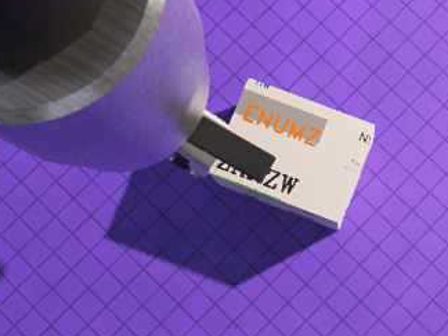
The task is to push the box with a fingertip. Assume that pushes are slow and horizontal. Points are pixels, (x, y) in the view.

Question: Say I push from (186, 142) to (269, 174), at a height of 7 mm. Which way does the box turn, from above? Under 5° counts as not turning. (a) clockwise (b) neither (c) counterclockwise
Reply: c
